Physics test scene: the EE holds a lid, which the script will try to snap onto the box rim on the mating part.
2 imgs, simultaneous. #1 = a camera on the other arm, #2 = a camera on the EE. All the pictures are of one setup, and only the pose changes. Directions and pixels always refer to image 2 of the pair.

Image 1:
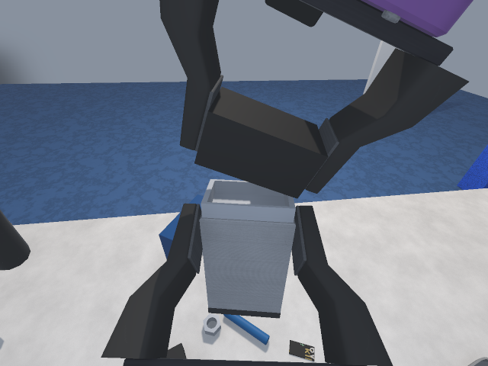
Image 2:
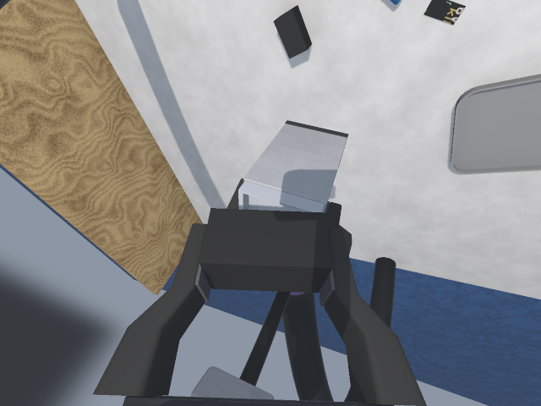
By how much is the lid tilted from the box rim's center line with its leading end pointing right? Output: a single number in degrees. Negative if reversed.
-21
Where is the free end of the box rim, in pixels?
(276, 217)
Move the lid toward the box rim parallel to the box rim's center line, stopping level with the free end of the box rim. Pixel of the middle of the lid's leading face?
(276, 209)

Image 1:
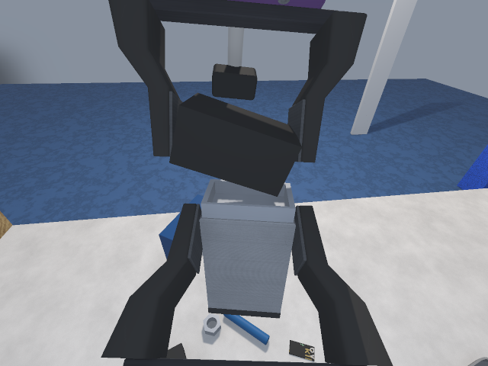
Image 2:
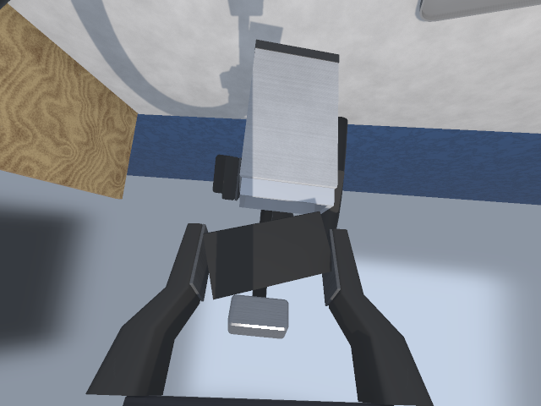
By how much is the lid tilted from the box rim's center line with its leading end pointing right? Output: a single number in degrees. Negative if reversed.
-17
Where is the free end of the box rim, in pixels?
(283, 206)
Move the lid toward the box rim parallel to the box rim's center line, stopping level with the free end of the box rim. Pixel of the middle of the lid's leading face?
(263, 202)

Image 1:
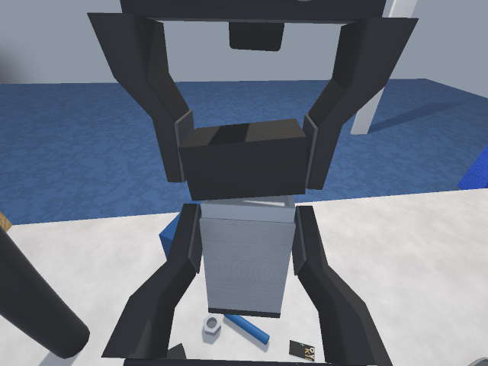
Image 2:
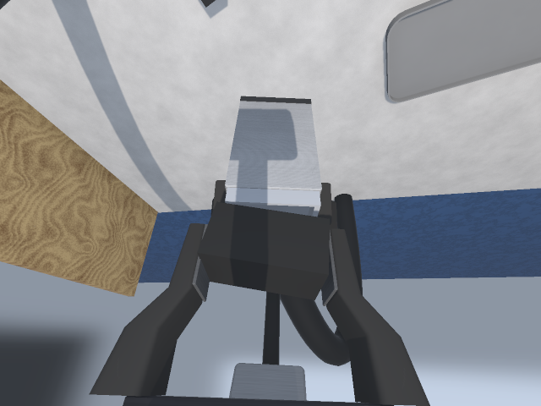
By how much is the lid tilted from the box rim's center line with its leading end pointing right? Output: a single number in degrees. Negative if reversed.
8
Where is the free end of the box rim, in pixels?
(272, 217)
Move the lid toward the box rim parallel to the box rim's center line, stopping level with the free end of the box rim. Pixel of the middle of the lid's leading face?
(271, 217)

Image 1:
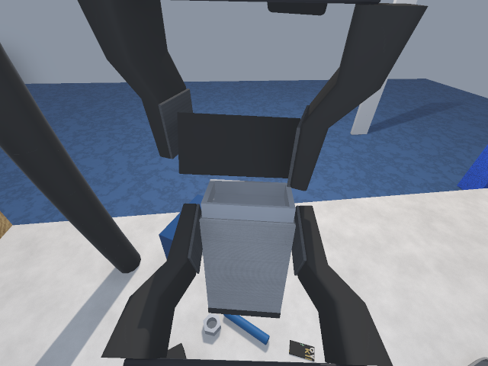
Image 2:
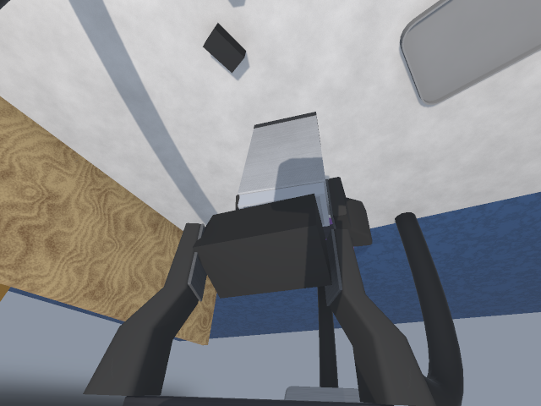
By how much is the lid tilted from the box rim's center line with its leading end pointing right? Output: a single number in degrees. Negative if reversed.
4
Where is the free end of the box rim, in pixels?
(284, 216)
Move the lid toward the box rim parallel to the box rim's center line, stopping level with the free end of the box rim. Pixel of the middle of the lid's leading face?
(271, 213)
